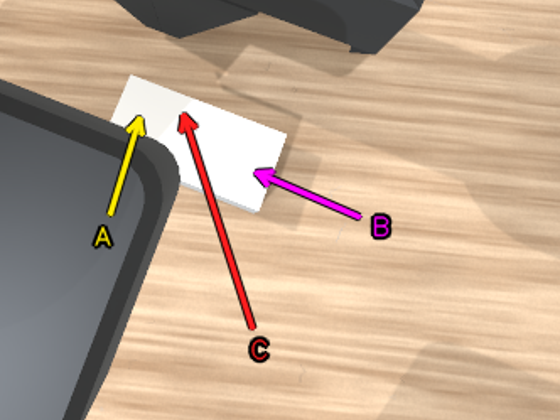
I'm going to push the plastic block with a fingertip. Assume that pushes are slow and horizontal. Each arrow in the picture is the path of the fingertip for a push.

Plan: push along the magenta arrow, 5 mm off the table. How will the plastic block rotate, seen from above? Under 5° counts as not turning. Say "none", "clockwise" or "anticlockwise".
none
